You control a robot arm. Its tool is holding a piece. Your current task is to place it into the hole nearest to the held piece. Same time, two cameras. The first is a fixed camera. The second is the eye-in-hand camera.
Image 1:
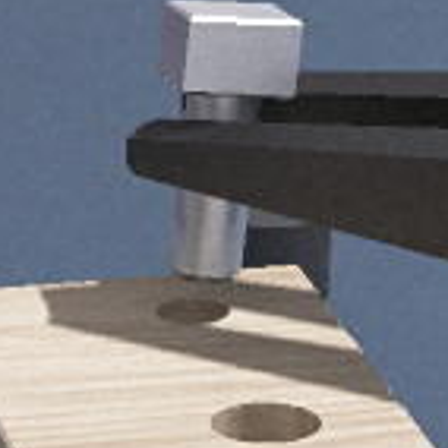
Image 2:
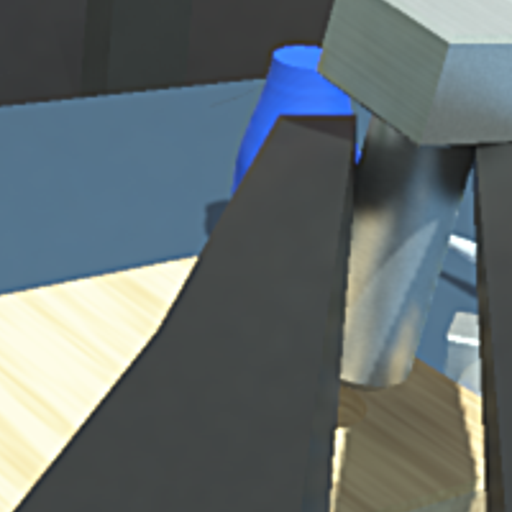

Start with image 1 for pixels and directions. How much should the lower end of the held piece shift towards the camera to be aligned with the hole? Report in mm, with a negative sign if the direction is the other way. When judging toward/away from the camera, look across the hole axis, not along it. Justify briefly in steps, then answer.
Image 1: tip at [203, 278], hole at [192, 311]
Image 2: tip at [353, 370], hole at [312, 404]
Let g be the gap along the axis, d the offset away from image 1's camera, and s the offset to the right in image 1
s ≈ 1.2 mm
In image 1 it looks 4.2 mm out along the axis: 0.94 g + 0.35 d = 4.2
In image 2 it looks 3.2 mm across the axis (right is positive): 0.9 d + 0.44 s = 3.2
Solving: g = 3.4 mm, d = 3.0 mm
=> +3.0

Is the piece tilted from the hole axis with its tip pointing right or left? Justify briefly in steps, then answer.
Tip at [203, 278]
30 mm back along its center line: [230, 40]
If it were straight, that would be at [208, 47]
The difference has a component of 21.9 px right
At about 8.18 px/mm, that's 21.9 / 8.18 = 2.7 mm
Its top leans asin(2.7 / 30) = 5° that way, so its tip points left
=> left

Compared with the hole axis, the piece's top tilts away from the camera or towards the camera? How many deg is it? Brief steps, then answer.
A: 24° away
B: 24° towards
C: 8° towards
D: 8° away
If it were straight, the piece would be seen about 70° from end-on
It's seen about 78° from end-on
Its top leans 78 - 70 = 8° away from the camera, so its tip points towards the camera
=> D
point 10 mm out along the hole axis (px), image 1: [194, 236]
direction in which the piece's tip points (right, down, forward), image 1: [-0.06, 0.94, 0.34]
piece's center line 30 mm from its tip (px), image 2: [450, 45]
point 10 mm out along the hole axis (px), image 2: [323, 295]
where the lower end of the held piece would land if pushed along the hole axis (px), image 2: [349, 407]
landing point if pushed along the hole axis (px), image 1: [202, 303]
